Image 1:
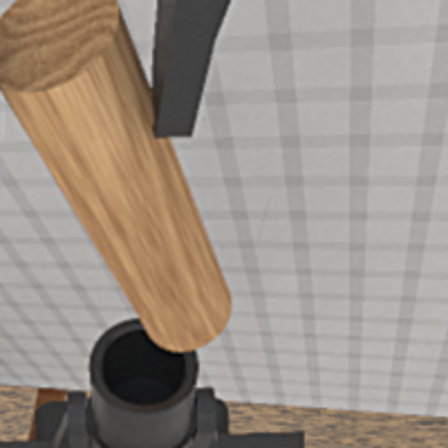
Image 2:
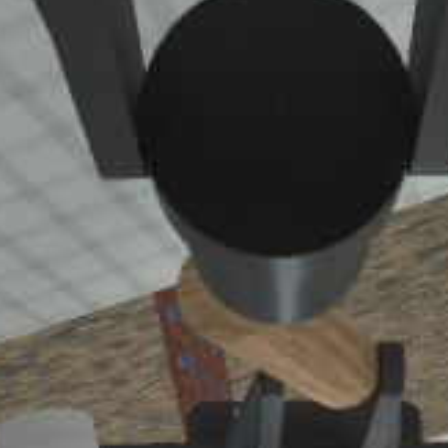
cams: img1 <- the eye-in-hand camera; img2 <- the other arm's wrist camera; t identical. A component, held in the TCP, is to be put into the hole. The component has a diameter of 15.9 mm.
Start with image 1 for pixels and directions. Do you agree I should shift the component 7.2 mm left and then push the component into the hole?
No. Swing the component's tail end 18 degrees right and 3 degrees farther from the camera, pivoting on its tip. Then make that move, and push it straight in.
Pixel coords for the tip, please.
(187, 310)
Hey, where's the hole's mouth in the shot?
(143, 364)
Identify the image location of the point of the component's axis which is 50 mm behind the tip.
(86, 105)
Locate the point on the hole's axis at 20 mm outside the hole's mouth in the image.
(146, 309)
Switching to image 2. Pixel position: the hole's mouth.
(279, 233)
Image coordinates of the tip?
(228, 286)
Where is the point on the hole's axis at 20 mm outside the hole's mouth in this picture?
(279, 281)
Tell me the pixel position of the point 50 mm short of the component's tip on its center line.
(326, 357)
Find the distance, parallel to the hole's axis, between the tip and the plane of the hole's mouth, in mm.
20.2 mm
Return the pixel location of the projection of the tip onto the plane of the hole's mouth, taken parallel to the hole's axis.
(219, 238)
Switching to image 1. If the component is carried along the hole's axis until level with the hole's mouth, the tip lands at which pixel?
(180, 365)
